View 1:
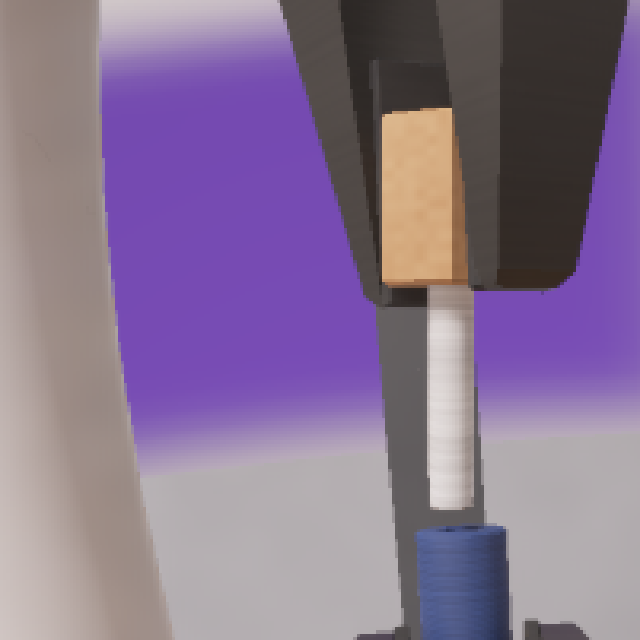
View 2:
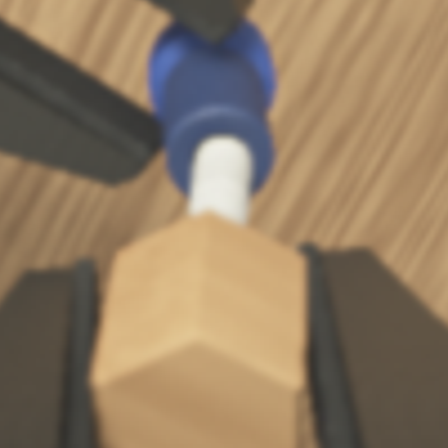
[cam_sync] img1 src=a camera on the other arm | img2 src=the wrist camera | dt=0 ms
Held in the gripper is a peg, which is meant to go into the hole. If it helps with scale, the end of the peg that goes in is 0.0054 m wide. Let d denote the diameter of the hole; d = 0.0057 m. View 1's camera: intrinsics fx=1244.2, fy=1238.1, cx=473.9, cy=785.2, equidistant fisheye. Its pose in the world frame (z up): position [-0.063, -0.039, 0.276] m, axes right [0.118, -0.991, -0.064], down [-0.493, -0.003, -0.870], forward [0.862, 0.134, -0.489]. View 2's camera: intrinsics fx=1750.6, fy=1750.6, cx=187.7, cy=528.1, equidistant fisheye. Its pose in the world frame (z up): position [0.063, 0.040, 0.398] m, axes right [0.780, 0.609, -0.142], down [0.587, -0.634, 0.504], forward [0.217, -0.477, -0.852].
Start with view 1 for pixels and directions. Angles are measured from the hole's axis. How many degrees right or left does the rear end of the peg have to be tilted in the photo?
3° left.
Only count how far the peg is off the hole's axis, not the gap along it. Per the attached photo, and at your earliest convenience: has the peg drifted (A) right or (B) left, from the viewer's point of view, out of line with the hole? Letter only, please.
B
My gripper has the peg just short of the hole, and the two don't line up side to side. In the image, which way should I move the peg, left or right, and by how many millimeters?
Right, 1 mm
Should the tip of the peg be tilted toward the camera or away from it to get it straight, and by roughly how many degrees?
Toward the camera, 4°
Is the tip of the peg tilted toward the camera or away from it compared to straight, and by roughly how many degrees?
Away from the camera, 4°
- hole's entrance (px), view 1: [461, 529]
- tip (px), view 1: [451, 507]
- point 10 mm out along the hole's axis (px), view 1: [457, 448]
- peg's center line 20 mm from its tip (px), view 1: [451, 344]
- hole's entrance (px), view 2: [220, 159]
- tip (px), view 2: [223, 161]
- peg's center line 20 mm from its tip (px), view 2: [214, 258]
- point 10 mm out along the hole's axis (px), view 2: [224, 203]
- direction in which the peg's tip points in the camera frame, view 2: [0.06, -0.61, 0.79]
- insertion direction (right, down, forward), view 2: [-0.03, -0.61, 0.79]
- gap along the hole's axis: 3 mm
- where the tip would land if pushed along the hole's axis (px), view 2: [222, 149]
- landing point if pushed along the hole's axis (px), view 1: [452, 529]
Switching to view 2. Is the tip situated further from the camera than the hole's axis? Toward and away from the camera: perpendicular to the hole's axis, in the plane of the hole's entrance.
no
